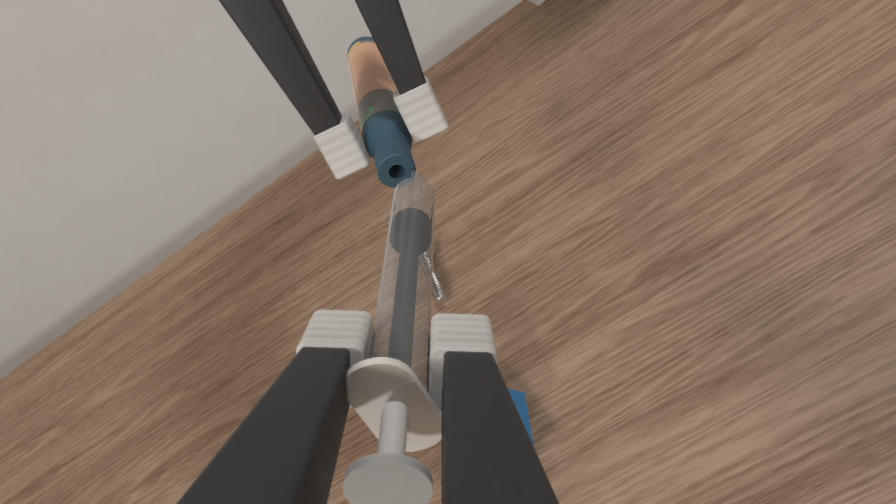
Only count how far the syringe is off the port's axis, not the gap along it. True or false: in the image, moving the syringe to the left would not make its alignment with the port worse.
True
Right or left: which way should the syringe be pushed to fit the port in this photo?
It should be pushed to the left.
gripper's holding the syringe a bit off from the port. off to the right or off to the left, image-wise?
to the right
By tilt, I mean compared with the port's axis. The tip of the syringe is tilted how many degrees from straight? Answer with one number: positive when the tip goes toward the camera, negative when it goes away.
-6°
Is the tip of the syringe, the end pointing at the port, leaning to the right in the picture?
Yes
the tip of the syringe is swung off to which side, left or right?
right
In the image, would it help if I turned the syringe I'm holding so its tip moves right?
No
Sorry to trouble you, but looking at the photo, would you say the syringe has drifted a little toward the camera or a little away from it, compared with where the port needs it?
away
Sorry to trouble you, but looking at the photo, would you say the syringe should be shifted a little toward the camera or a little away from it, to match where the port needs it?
toward
